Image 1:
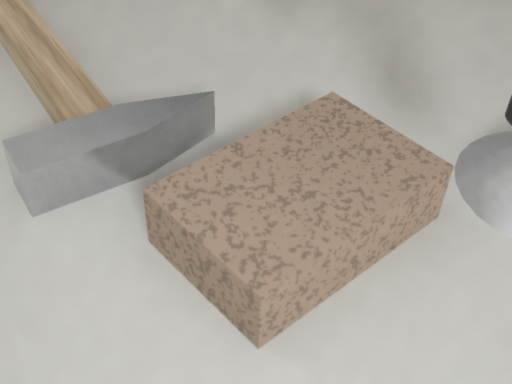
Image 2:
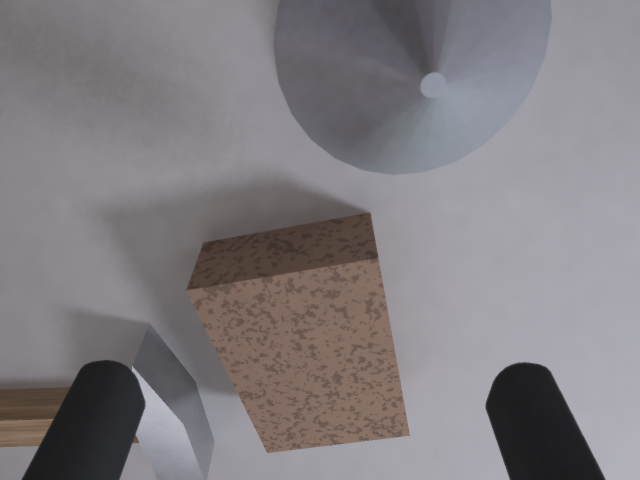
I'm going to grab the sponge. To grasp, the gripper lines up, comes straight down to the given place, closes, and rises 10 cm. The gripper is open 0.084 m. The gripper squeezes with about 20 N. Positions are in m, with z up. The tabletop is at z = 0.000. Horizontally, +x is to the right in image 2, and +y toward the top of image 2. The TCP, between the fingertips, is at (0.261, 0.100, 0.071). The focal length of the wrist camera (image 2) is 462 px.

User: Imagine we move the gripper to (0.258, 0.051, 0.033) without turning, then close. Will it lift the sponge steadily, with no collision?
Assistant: No

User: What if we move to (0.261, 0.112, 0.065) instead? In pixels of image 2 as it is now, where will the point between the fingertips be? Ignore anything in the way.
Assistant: (315, 333)

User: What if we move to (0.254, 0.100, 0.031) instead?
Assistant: (293, 281)

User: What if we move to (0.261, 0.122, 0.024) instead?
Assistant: (316, 209)

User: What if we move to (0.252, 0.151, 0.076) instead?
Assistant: (260, 223)
